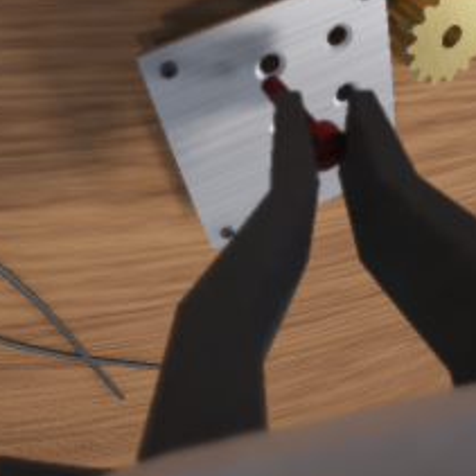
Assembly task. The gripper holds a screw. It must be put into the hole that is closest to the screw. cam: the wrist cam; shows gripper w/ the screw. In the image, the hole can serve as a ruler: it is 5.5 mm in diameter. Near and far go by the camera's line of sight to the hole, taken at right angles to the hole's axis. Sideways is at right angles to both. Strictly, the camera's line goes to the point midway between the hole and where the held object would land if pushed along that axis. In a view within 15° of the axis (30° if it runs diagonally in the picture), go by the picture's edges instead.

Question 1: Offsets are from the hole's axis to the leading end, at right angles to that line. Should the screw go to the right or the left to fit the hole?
It should go to the right.
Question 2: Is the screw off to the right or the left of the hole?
It's off to the left.
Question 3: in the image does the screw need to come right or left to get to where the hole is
right
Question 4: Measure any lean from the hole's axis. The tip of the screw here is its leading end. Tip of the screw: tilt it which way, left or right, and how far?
2° to the right
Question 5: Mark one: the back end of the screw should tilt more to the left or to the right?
left
